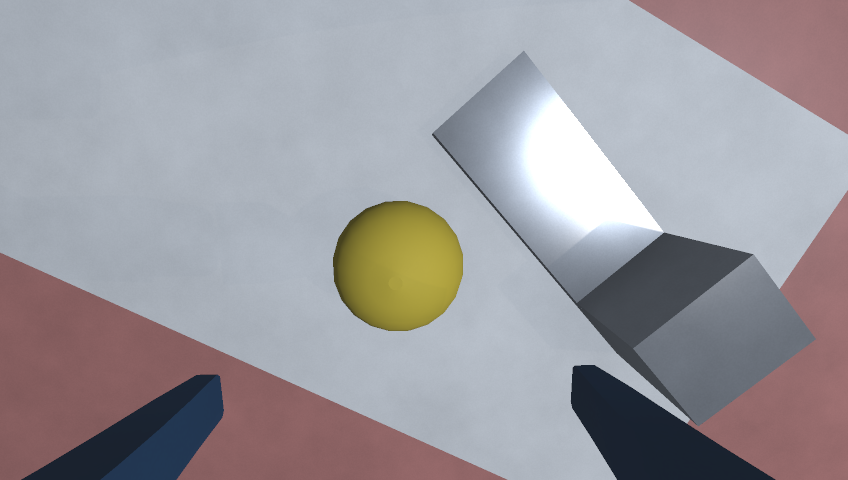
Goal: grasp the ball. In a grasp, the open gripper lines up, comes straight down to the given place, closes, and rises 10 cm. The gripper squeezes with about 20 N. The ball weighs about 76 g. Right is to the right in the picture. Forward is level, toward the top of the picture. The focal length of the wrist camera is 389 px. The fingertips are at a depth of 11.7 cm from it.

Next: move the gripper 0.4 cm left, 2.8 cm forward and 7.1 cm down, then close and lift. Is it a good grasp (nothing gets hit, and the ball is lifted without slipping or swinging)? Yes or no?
Yes

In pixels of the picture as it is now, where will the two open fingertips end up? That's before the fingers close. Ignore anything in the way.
[282, 253] and [507, 249]

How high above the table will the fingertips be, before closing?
3.7 cm
